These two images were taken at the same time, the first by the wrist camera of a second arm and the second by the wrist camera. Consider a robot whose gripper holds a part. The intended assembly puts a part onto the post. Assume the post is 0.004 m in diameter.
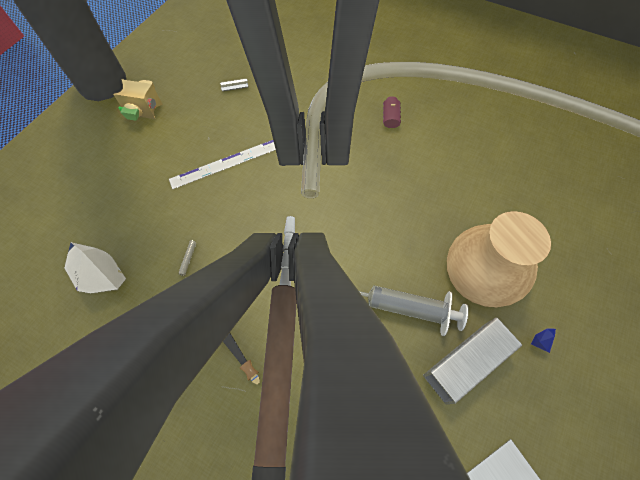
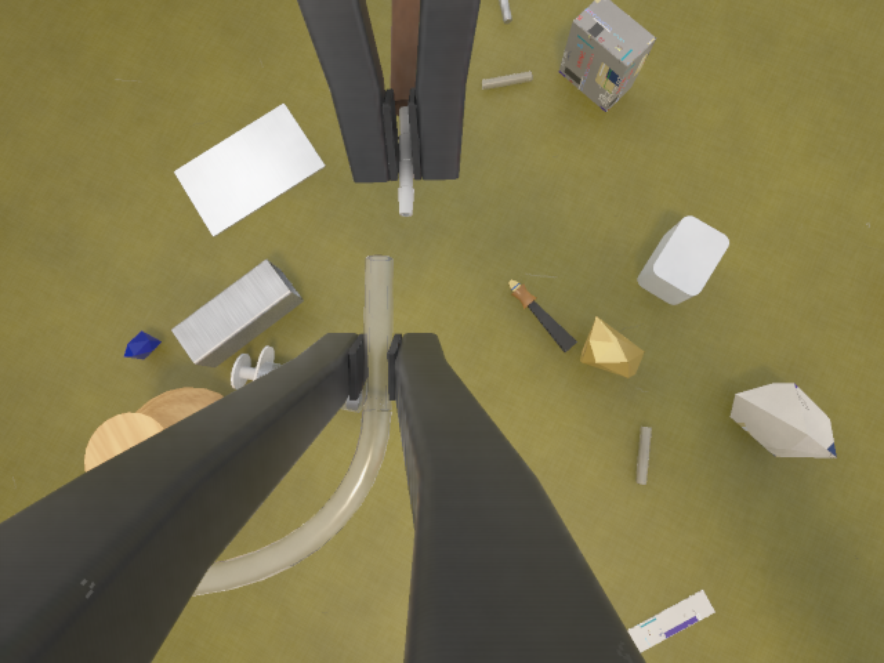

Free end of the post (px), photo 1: (290, 218)
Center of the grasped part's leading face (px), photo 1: (310, 193)
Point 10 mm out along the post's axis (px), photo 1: (292, 195)
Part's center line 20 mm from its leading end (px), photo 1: (312, 152)
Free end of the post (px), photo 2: (405, 214)
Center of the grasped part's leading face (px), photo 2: (379, 258)
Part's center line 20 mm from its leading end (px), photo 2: (378, 339)
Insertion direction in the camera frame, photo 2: [0.00, -0.99, 0.11]
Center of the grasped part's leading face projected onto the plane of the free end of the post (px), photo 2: (380, 215)
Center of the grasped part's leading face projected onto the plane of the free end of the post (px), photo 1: (308, 218)

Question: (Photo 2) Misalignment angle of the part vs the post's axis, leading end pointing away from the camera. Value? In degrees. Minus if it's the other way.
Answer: 0

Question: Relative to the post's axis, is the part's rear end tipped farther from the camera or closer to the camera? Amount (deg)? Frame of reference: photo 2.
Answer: 0 deg

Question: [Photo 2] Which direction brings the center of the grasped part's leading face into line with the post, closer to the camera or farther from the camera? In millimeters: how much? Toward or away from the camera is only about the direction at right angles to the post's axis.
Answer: 1 mm closer

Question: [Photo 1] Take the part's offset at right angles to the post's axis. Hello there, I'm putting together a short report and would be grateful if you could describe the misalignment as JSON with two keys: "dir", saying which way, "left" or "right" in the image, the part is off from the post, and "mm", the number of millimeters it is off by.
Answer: {"dir": "right", "mm": 6}

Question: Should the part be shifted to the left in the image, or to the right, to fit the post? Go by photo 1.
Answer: It should be shifted to the left.

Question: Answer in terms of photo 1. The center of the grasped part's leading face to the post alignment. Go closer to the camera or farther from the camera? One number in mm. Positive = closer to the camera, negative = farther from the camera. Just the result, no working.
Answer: -1
